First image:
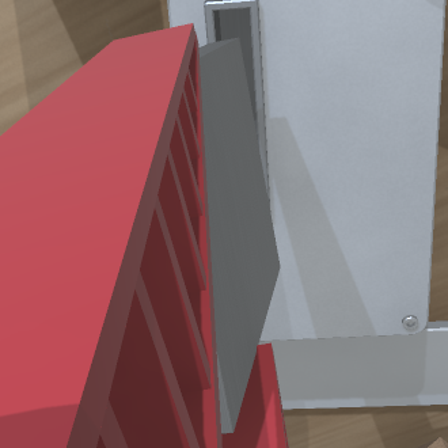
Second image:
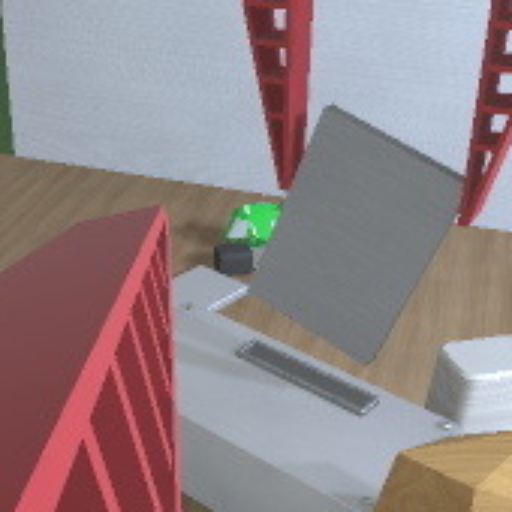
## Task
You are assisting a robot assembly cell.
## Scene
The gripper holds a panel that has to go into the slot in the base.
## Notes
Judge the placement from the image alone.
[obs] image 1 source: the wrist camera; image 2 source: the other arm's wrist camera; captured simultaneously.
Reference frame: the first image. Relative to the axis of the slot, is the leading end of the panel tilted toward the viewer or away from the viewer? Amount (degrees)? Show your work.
Leading end at x=246, y=158
30 mm back along its center line: x=225, y=190
If it were straight, that would be at x=246, y=224
The difference has a component of 30.8 px toward the viewer
At about 4.43 px/mm, that's 30.8 / 4.43 = 7.0 mm
Its tail end leans asin(7.0 / 30) = 13° that way, so its leading end points away from the viewer
=> away, 13 degrees

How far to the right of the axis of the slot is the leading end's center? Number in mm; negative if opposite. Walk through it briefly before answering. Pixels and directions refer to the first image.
Leading end at x=246, y=158, slot at x=239, y=118
Gap along the axis ≈ 22.2 mm
Pushed straight in, it lands at x=245, y=119
Its miss has a component of 6.3 px to the right
Scale that way ≈ 3.94 px/mm
Offset = 6.3 / 3.94 = 1.6 mm
=> 1.6

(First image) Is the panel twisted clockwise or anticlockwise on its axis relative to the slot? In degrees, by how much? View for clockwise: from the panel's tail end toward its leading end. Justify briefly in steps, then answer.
Across its leading end, its midline runs from x=231, y=160 to x=260, y=155
Matched to the slot, that would run from x=231, y=158 to x=260, y=157
So it's rolled about 8° anticlockwise
=> anticlockwise, 8 degrees
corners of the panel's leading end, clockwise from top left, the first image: x=209, y=42, x=239, y=37, x=280, y=266, x=252, y=270
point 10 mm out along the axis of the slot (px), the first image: x=239, y=135
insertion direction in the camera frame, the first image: [0.04, -0.49, 0.87]
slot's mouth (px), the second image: x=305, y=372
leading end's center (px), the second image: x=309, y=325
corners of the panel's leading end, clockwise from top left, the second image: x=246, y=291, x=254, y=285, x=373, y=360, x=367, y=367
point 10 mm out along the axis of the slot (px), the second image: x=308, y=351
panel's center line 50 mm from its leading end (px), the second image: x=366, y=209
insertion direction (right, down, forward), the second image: [-0.03, 0.79, 0.61]
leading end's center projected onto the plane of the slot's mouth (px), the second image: x=302, y=374
